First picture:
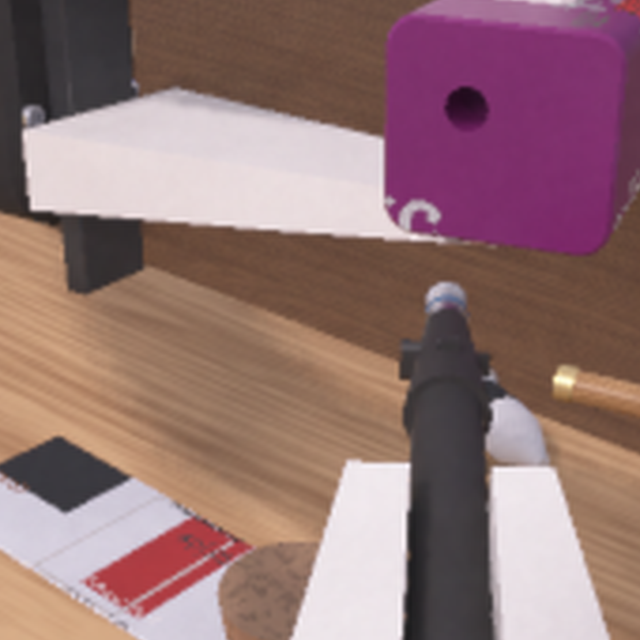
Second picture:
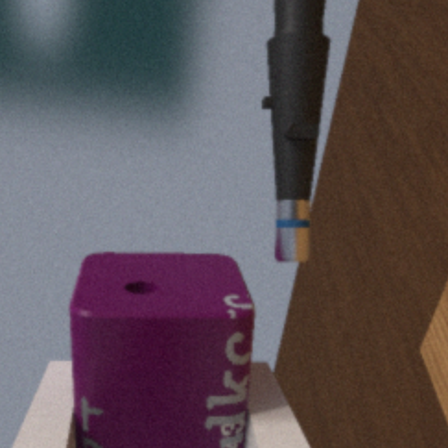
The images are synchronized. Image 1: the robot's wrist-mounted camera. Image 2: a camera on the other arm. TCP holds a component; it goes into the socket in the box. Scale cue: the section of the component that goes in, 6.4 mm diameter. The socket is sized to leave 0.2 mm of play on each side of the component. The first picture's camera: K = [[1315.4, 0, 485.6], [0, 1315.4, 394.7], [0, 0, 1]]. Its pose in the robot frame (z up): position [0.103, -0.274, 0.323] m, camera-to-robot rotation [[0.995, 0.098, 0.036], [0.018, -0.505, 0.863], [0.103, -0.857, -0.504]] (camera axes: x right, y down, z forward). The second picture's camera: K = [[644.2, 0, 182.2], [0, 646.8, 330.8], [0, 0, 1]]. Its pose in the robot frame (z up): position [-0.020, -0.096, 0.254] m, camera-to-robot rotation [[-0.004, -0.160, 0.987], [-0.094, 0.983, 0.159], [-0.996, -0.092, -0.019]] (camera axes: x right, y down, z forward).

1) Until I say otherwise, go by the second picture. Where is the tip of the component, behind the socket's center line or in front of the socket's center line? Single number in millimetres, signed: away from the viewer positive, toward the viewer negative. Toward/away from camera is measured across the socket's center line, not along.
3.0
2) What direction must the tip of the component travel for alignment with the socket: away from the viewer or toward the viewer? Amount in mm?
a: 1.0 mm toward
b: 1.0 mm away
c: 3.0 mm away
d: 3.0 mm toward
d
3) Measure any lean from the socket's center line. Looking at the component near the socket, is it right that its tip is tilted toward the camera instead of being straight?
Yes
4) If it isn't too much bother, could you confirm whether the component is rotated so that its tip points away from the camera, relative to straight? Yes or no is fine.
No
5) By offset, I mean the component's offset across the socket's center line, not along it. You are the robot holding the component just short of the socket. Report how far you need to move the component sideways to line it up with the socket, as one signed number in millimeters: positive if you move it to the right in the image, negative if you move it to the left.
-28.2 mm
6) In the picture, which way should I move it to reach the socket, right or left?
left
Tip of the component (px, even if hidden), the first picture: x=446, y=299
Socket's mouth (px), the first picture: x=466, y=109
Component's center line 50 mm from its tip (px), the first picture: x=447, y=454
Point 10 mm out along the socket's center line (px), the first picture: x=447, y=124
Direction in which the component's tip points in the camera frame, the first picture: [-0.03, -0.44, 0.90]
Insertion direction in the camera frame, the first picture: [0.27, -0.41, 0.87]
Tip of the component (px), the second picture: x=291, y=261
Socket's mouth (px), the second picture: x=141, y=287
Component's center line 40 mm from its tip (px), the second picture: x=298, y=41
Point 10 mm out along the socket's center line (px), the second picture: x=142, y=236
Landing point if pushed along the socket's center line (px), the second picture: x=288, y=289
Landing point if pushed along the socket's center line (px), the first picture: x=456, y=287
